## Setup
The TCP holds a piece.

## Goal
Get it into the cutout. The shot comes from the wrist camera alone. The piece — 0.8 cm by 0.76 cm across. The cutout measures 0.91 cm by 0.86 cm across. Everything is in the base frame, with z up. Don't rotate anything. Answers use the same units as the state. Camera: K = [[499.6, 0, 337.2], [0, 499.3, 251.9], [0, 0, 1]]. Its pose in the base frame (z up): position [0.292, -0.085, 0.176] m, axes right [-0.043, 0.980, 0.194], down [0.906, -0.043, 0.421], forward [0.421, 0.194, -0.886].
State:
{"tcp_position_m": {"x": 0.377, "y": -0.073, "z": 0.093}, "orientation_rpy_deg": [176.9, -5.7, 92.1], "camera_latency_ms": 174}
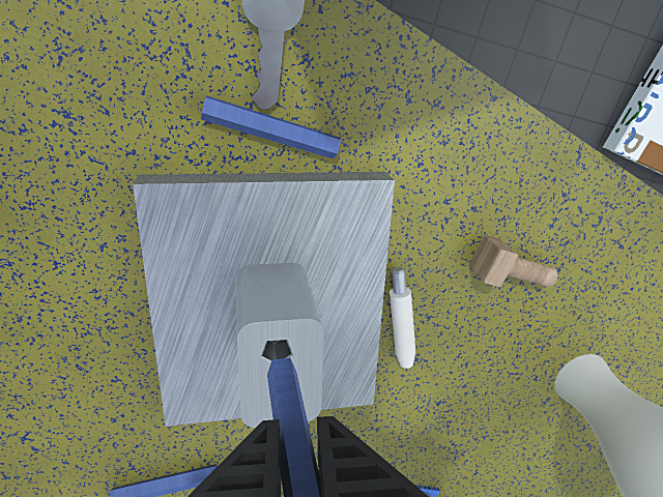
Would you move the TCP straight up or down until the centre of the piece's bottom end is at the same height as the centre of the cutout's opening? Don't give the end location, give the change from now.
{"x": 0.000, "y": 0.000, "z": -0.018}
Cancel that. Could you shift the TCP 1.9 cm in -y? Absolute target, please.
{"x": 0.377, "y": -0.092, "z": 0.093}
